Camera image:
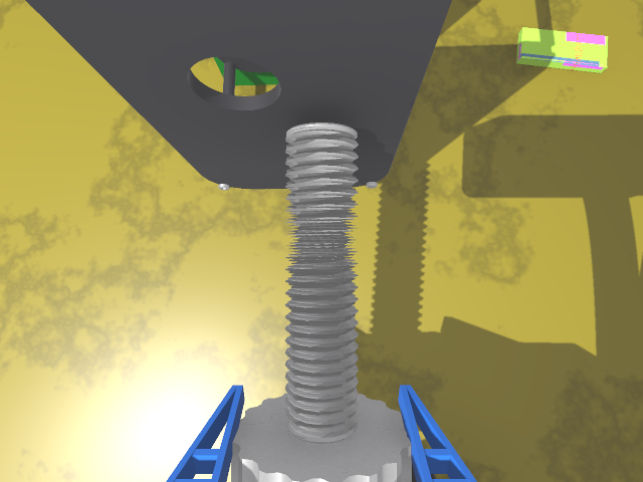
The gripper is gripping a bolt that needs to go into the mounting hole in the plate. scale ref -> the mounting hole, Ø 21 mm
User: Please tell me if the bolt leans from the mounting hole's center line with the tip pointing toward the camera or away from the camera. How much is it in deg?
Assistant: toward, 11°
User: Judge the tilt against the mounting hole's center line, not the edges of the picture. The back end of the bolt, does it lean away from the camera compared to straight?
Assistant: Yes
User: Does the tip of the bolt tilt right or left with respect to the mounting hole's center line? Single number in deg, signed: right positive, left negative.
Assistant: -1
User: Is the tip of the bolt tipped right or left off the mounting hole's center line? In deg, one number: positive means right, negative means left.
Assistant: -1
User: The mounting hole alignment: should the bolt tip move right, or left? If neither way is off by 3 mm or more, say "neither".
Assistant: left
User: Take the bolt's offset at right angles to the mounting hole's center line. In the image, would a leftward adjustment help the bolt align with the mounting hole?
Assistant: Yes
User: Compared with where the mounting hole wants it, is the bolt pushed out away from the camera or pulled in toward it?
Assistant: Pushed out
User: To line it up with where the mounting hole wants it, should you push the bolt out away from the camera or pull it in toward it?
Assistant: Pull in
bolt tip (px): x=321, y=132
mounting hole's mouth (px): x=235, y=86
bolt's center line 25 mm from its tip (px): x=321, y=225
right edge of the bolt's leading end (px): x=354, y=133
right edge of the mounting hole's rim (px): x=280, y=89
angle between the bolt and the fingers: 66°
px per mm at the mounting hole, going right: 4.4
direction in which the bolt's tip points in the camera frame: [0.00, -1.00, -0.01]
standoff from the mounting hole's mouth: 3.8 mm
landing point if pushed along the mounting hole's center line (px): x=321, y=120
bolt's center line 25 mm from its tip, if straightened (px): x=321, y=223
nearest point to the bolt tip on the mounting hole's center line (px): x=234, y=101
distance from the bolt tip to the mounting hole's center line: 25.2 mm
